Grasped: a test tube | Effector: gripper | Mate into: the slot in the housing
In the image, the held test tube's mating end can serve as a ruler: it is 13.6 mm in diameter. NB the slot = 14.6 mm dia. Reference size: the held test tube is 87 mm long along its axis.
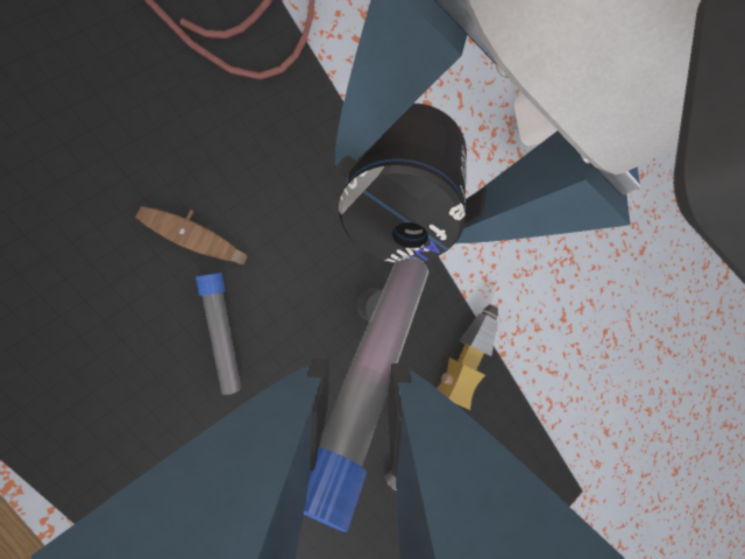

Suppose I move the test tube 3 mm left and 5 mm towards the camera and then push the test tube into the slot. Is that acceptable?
Not yet. Swing the test tube's tail end 10° right, pivoting on its tip. Then make that move, and slide it straight in.
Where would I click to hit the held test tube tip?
[412, 266]
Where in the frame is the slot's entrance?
[410, 236]
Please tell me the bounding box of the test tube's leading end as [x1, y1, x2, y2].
[397, 255, 427, 277]
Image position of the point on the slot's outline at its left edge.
[392, 233]
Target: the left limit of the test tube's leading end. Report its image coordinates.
[397, 262]
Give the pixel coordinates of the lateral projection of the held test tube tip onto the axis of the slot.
[406, 257]
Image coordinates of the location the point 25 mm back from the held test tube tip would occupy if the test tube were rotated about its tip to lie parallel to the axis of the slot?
[404, 320]
